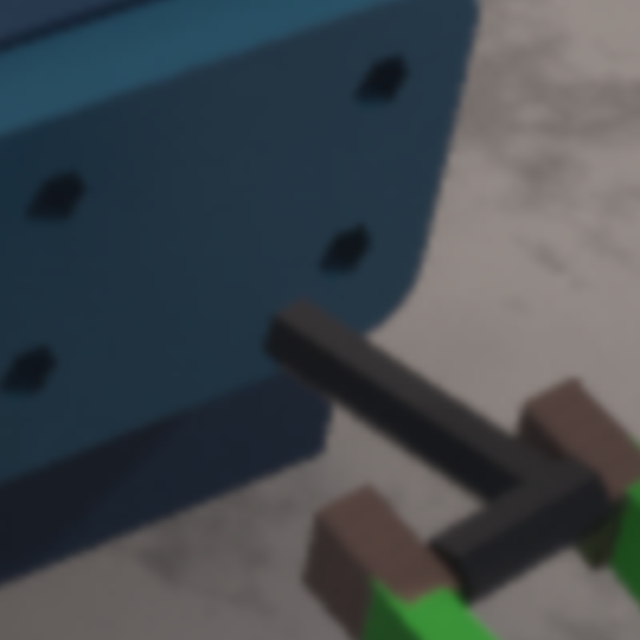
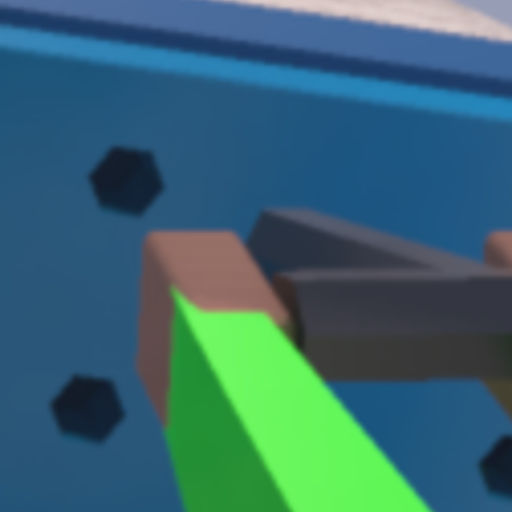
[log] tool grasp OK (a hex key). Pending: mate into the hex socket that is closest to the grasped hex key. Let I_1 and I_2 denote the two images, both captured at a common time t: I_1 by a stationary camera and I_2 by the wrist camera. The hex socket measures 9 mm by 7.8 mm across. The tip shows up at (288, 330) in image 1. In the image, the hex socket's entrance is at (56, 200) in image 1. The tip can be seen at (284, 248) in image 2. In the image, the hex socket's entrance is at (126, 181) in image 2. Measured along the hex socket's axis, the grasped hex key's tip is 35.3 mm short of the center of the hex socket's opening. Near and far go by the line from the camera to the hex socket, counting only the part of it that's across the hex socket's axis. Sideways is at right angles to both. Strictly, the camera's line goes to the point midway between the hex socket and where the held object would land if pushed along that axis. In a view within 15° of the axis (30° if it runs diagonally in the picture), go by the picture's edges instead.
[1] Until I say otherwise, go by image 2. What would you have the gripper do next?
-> Tilt the hex key's back end 10° toward the bottom of the picture, pivoting on its tip. Twist it 9° clockwise, as seen from its back end. Move the hex key 6 mm left and 3 mm toward the bottom of the picture. Then push it straight in.
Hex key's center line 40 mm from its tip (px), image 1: (530, 492)
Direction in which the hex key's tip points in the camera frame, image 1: [-0.58, -0.41, 0.70]
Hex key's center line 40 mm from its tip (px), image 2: (462, 314)
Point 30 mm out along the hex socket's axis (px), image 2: (202, 265)
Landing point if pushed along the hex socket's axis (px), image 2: (183, 152)
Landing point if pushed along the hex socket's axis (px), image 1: (100, 157)
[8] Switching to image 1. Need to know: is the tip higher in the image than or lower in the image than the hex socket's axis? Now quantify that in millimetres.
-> Higher, 7 mm
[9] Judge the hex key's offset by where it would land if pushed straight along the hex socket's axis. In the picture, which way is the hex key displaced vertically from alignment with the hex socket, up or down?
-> Up
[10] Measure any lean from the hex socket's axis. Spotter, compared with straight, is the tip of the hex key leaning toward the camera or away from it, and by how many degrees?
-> Away from the camera, 8°
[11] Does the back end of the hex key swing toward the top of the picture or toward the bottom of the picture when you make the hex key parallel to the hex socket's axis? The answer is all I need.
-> Down
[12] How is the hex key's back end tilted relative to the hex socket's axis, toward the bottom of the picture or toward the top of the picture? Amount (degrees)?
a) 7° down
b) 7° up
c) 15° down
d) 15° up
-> b
